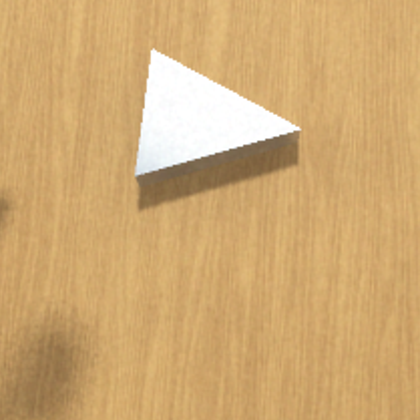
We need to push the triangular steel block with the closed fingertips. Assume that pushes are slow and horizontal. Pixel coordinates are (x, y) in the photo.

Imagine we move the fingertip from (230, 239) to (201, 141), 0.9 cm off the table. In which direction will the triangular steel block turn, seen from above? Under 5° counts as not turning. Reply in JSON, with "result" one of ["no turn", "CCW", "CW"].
{"result": "no turn"}
